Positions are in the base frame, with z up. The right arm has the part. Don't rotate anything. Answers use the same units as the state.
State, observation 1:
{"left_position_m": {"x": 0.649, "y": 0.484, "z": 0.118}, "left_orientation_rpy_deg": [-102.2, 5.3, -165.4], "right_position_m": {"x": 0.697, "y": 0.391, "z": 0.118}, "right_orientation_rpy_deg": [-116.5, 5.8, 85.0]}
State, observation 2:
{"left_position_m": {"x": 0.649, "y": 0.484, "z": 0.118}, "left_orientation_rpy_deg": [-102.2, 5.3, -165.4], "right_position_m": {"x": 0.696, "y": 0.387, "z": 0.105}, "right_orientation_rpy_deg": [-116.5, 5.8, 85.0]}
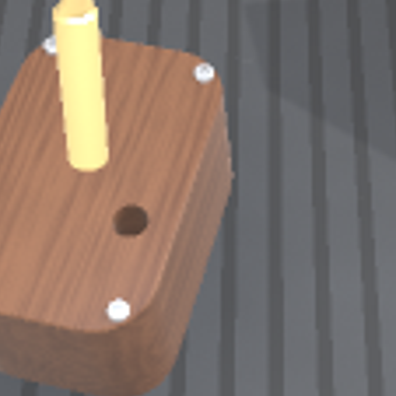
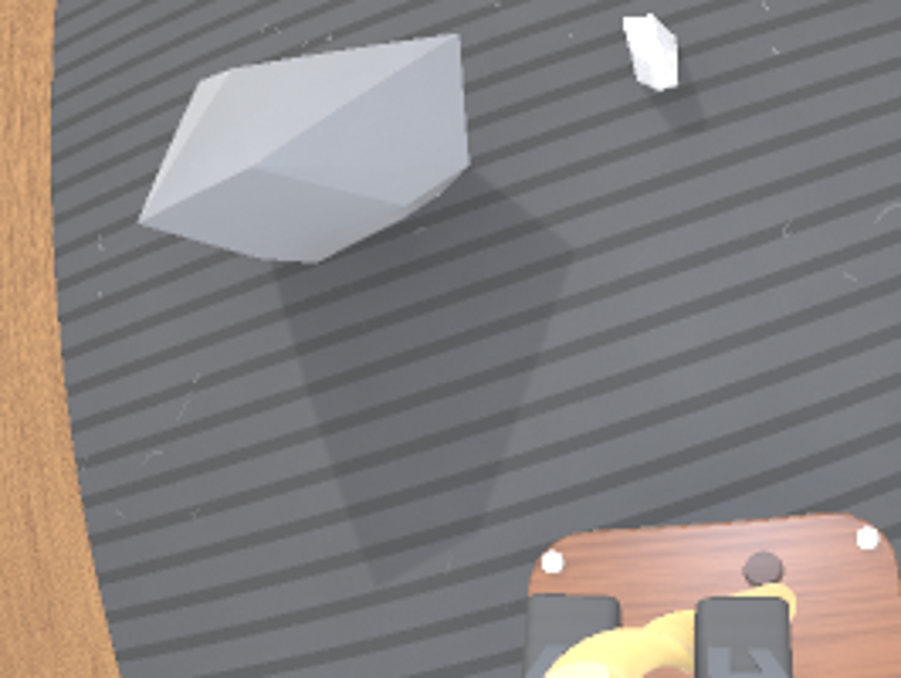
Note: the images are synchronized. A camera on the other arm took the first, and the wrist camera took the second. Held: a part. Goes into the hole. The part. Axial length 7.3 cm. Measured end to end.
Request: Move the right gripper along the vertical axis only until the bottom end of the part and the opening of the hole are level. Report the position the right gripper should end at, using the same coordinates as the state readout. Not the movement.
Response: {"x": 0.696, "y": 0.387, "z": 0.083}

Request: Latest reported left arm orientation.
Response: [-102.2, 5.3, -165.4]
